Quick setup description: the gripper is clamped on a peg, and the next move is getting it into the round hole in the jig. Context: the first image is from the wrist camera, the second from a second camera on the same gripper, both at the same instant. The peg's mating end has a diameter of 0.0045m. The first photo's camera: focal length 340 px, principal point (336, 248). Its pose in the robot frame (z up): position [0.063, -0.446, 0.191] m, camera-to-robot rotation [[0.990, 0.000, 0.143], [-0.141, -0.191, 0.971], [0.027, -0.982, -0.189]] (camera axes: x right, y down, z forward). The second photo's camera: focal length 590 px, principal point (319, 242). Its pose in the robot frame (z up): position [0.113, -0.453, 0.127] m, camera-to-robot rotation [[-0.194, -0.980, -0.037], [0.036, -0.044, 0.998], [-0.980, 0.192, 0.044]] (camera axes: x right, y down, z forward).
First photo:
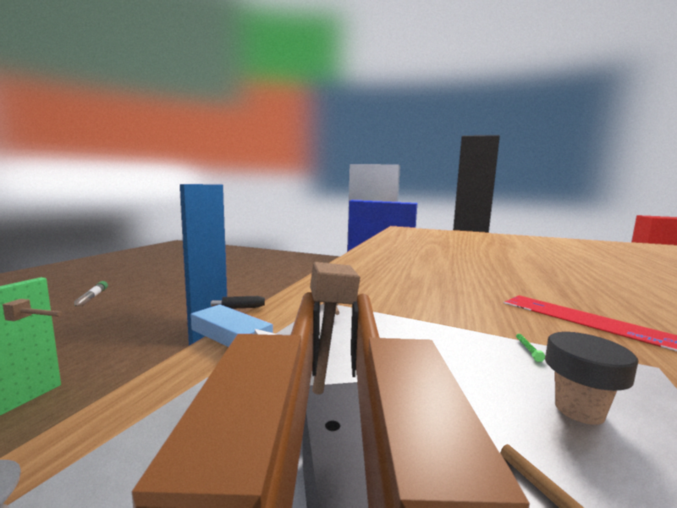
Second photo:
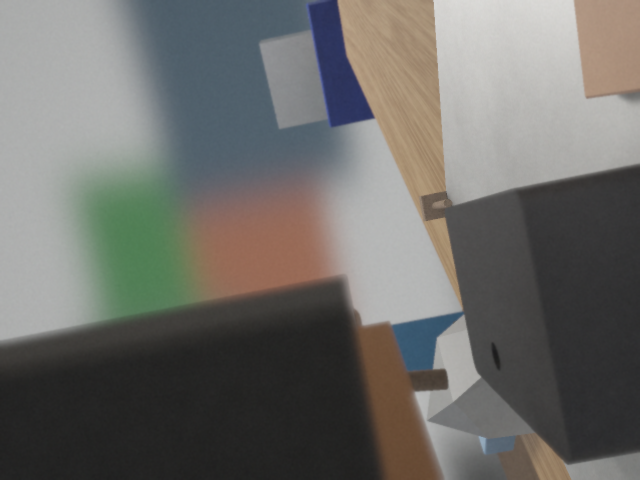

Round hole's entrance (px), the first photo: (332, 425)
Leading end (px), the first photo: (317, 391)
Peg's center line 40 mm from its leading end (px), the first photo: (332, 293)
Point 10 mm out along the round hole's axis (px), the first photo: (333, 401)
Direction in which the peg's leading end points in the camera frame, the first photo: [-0.14, 0.97, 0.18]
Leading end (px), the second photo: (446, 378)
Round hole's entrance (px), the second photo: (495, 356)
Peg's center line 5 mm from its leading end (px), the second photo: (423, 380)
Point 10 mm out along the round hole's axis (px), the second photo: (446, 365)
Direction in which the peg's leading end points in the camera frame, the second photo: [1.00, -0.08, -0.03]
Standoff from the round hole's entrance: 9.6 mm
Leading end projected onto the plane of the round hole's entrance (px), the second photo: (490, 370)
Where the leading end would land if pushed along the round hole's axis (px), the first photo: (317, 413)

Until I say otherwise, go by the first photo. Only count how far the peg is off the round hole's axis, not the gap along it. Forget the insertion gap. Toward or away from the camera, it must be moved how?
Toward the camera

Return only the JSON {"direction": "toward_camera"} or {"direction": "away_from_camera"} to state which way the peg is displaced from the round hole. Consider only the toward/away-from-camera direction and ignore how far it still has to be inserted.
{"direction": "away_from_camera"}

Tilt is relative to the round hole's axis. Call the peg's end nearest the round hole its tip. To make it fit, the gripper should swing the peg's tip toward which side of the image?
Right

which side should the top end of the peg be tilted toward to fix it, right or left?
left

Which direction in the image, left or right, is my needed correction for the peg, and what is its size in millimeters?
Right, 5.9 mm
